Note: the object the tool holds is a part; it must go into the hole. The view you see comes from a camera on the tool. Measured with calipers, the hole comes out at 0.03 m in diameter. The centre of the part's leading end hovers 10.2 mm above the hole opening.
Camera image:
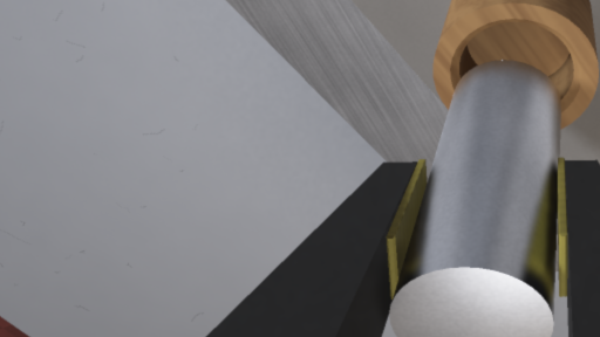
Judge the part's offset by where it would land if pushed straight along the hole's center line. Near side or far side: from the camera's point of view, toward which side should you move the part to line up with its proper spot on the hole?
Near side
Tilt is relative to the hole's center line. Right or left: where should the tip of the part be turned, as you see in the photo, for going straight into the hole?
left
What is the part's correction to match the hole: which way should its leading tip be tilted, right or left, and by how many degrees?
Left, 2 degrees
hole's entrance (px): x=516, y=75
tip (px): x=507, y=105
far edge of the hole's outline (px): x=511, y=121
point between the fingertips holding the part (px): x=492, y=184
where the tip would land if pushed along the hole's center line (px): x=509, y=81
